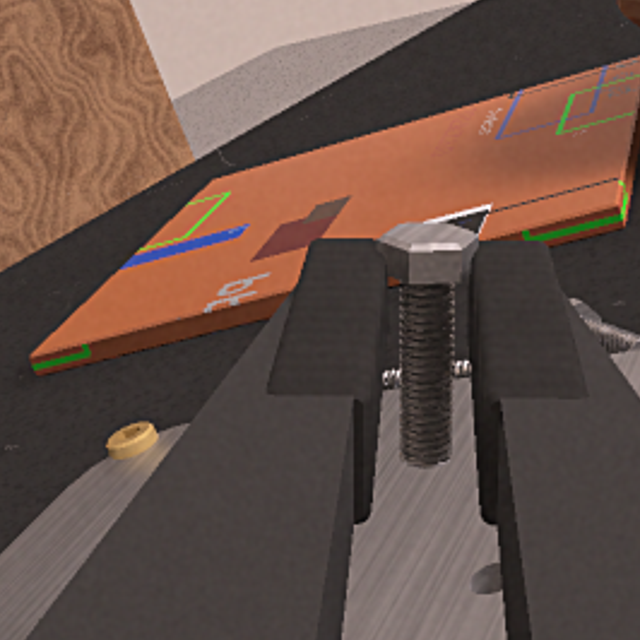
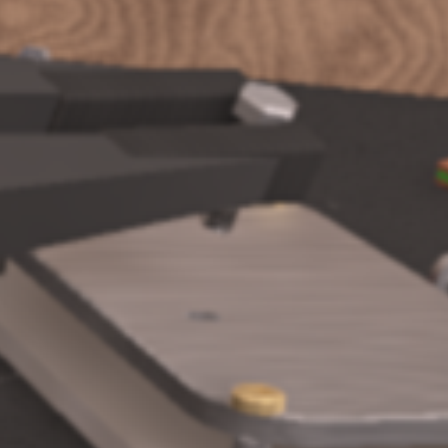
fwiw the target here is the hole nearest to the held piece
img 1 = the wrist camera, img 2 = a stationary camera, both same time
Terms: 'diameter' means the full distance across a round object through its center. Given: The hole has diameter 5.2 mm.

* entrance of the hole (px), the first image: (495, 577)
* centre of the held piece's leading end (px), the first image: (425, 457)
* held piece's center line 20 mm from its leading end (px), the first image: (427, 249)
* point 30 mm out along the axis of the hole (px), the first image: (387, 289)
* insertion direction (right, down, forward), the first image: [0.32, 0.89, 0.31]
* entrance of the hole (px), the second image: (203, 316)
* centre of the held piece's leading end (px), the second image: (215, 225)
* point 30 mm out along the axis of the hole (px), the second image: (228, 109)
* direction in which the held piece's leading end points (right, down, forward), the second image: [-0.40, 0.84, 0.35]
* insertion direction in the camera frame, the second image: [-0.14, 0.97, 0.18]
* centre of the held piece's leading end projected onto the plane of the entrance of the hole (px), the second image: (205, 309)
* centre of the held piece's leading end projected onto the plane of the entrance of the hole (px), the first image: (468, 570)

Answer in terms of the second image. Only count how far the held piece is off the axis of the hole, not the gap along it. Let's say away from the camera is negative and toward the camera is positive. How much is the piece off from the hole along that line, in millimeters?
-3.8 mm

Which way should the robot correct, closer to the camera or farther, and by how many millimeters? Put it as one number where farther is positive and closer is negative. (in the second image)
-3.8 mm

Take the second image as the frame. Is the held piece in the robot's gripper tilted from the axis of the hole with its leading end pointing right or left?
left

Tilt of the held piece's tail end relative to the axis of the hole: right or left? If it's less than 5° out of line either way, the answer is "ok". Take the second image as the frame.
right

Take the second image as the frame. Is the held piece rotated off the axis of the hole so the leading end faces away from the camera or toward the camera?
away

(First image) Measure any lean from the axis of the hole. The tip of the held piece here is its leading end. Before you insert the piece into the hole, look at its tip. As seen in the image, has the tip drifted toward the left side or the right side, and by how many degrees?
The left side, 20 degrees
